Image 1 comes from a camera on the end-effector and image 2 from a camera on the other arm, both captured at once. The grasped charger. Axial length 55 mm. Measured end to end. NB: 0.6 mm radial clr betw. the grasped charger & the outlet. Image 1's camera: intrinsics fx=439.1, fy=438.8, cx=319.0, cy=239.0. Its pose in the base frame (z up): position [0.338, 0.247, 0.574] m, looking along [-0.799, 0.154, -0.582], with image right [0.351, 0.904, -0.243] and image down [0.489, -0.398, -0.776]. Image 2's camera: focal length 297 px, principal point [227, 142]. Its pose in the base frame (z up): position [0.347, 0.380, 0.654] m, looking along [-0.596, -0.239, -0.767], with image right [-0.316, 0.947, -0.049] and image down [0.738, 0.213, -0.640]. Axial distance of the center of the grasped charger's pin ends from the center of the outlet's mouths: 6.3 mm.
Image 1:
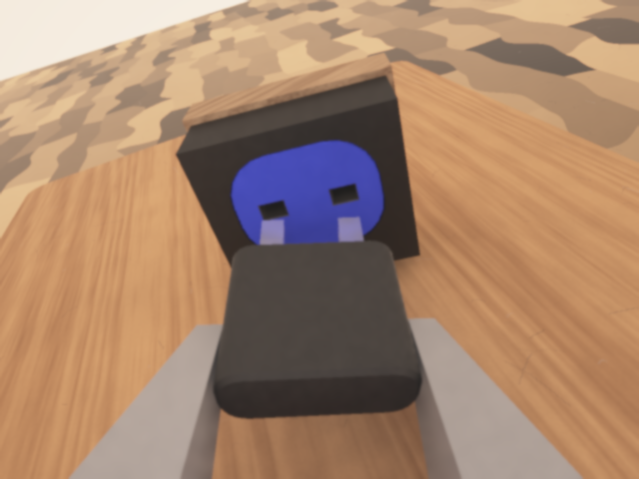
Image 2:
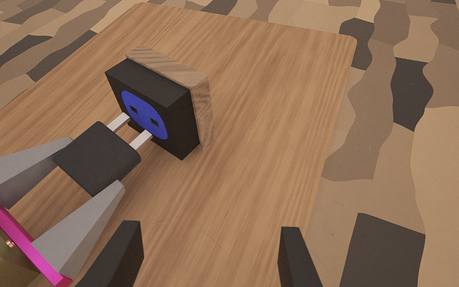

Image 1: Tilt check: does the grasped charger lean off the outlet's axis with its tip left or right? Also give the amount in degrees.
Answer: left, 0.9°
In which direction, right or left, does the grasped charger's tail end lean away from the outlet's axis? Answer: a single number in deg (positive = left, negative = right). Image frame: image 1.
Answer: -0.9
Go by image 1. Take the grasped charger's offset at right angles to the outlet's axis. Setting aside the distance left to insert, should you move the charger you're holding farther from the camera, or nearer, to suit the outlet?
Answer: Nearer
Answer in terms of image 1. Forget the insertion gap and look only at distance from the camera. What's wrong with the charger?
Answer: Too far from the camera.
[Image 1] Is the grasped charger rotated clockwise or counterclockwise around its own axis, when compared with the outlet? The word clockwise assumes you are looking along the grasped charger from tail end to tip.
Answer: clockwise
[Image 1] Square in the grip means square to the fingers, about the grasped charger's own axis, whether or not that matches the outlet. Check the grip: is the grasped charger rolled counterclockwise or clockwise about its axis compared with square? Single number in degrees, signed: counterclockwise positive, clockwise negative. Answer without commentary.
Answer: 0.0
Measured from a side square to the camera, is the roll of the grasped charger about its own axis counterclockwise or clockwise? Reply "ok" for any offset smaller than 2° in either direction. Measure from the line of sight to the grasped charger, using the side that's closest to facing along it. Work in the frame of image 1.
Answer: ok
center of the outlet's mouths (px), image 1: [308, 202]
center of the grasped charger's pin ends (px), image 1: [311, 223]
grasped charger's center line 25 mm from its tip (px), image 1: [313, 285]
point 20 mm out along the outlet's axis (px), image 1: [308, 242]
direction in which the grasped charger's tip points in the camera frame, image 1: [-0.04, -0.66, 0.75]
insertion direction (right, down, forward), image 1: [-0.03, -0.59, 0.80]
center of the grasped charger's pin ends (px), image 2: [138, 124]
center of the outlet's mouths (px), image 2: [144, 116]
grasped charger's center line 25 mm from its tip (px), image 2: [111, 148]
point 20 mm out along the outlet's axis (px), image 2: [122, 133]
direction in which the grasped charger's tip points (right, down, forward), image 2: [0.61, -0.67, 0.41]
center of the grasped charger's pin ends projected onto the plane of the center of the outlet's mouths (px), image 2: [145, 119]
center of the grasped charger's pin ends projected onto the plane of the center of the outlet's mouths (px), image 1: [310, 211]
